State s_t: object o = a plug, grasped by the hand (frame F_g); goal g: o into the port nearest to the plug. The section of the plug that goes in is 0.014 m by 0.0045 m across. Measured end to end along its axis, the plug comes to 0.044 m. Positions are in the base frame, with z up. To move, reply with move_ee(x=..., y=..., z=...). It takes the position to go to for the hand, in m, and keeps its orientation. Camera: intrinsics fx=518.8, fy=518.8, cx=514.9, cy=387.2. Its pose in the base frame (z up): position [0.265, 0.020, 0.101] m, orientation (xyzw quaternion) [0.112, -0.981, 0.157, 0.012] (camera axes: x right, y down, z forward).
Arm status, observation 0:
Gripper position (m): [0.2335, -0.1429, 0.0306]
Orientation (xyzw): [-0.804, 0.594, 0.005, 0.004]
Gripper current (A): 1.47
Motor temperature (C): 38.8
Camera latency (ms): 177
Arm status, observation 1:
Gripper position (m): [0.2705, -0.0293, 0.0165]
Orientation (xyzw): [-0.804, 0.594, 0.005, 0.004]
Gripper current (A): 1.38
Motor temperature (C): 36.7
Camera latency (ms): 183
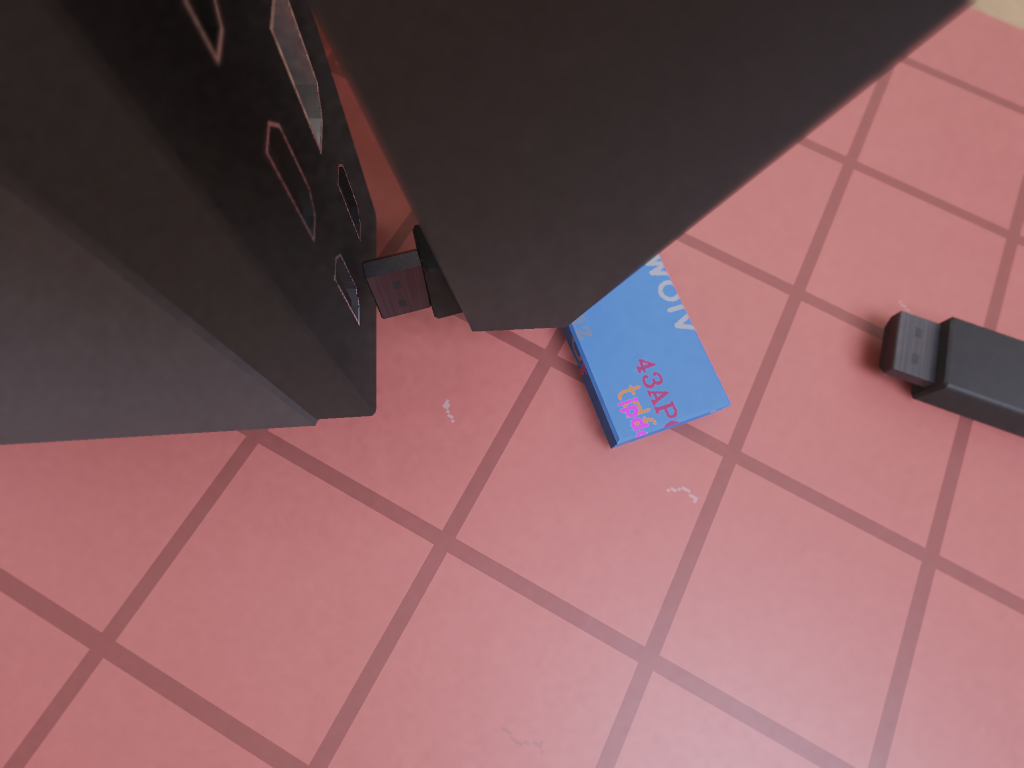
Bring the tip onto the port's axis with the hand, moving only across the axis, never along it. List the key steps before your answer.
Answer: Now at [0.2705, -0.0293, 0.0165]
Move by [-0.0002, 0.0008, 0.0022]
x: 0.2705 - 0.0002 = 0.2703
y: -0.0293 + 0.0008 = -0.0285
z: 0.0165 + 0.0022 = 0.0187
=> move_ee(x=0.2703, y=-0.0285, z=0.0187)
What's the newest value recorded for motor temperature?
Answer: 36.7 C
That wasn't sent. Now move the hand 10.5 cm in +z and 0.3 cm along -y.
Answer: move_ee(x=0.2705, y=-0.0323, z=0.1215)
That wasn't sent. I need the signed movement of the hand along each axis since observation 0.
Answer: [0.0370, 0.1136, -0.0141]
